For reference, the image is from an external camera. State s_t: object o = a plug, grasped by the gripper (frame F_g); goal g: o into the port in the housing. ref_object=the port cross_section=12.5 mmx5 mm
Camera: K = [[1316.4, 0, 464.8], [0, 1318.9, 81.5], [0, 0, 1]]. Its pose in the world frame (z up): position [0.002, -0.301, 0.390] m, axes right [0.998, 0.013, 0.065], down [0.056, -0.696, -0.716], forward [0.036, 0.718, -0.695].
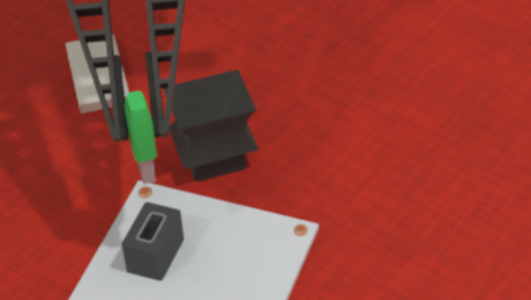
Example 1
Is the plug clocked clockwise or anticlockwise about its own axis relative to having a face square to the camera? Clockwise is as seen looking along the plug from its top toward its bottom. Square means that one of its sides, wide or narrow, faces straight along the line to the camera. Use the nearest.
Anticlockwise

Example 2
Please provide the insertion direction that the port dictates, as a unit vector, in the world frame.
[0.00, 0.00, -1.00]

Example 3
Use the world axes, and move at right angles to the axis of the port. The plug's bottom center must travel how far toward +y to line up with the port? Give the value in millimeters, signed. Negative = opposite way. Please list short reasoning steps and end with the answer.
Move to the right ≈ -1.3 mm, along [0.96, 0.29, 0.00]
Move further from the camera ≈ -2.1 mm, along [-0.29, 0.96, 0.00]
y: -1.3 × 0.29 + -2.1 × 0.96 = -2.4 mm
Final answer: -2.4

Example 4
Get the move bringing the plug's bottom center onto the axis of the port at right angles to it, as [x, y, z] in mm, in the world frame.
[-0.6, -2.4, 0.0]

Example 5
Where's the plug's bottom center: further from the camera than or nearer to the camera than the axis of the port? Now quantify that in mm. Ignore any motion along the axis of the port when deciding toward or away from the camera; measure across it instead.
2.1 mm further

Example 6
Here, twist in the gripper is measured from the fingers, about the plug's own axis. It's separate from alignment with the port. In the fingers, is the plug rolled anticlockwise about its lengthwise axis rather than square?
Yes

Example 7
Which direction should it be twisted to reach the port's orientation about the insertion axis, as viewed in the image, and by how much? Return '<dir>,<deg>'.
clockwise,35

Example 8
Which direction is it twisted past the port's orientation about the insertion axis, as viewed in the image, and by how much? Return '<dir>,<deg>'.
counterclockwise,35

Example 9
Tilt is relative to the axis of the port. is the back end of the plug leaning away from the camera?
yes

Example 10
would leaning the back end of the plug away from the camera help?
no
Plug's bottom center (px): (146, 172)
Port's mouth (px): (151, 227)
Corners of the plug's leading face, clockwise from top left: (137, 162), (149, 160), (156, 182), (143, 185)
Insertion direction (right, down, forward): [-0.07, 0.72, 0.70]
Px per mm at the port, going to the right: 2.7

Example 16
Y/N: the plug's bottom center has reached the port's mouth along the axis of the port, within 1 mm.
No
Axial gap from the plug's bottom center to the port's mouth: 28.3 mm
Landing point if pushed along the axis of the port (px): (154, 222)
